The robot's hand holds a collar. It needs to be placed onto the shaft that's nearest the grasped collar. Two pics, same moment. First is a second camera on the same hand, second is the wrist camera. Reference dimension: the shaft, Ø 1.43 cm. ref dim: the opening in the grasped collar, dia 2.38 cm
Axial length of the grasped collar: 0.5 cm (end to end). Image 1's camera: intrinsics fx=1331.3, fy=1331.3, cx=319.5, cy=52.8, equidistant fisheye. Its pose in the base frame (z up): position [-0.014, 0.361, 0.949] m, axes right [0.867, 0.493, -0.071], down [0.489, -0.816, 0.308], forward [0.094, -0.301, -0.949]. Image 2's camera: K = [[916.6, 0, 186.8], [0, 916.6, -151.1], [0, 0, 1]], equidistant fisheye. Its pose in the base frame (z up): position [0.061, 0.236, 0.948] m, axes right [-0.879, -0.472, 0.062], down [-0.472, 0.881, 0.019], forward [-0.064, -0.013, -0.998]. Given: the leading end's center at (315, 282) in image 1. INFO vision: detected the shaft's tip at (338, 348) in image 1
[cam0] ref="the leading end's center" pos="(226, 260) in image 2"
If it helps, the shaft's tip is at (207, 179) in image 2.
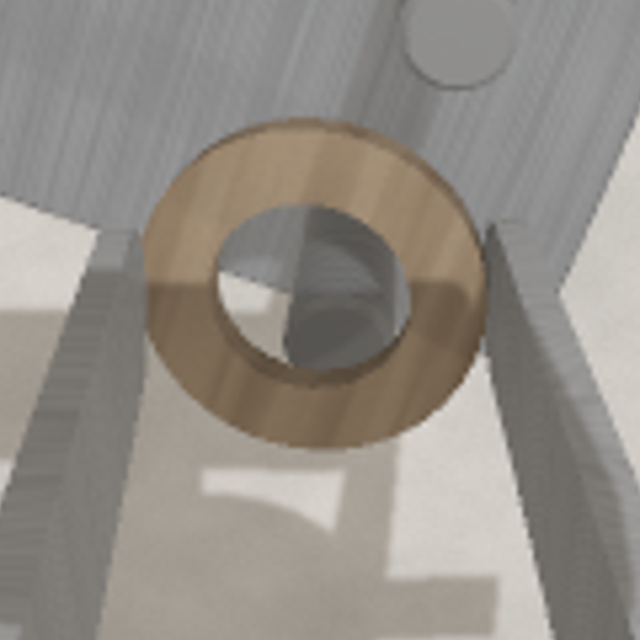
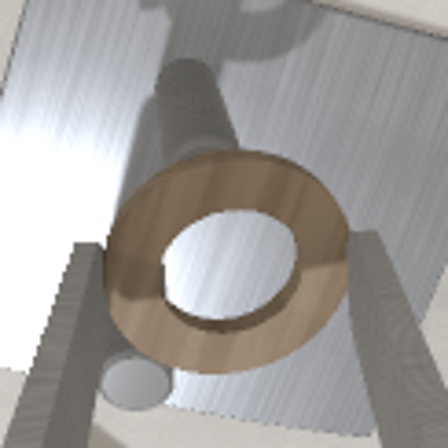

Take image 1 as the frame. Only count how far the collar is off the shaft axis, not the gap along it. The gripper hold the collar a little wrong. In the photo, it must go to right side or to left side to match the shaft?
Right side
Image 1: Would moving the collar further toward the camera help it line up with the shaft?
No
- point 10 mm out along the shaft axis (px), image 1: (333, 390)
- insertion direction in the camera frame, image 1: [0.07, -0.31, 0.95]
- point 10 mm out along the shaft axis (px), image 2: (212, 202)
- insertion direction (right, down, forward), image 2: [-0.06, -0.02, 1.00]
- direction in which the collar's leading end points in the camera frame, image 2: [-0.15, -0.07, 0.99]
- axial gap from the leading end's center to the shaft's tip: 6.1 mm
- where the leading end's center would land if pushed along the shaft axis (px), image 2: (222, 245)
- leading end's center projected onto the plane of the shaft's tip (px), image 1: (318, 259)
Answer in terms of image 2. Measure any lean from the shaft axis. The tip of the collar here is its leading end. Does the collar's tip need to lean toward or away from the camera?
It needs to lean away from the camera.
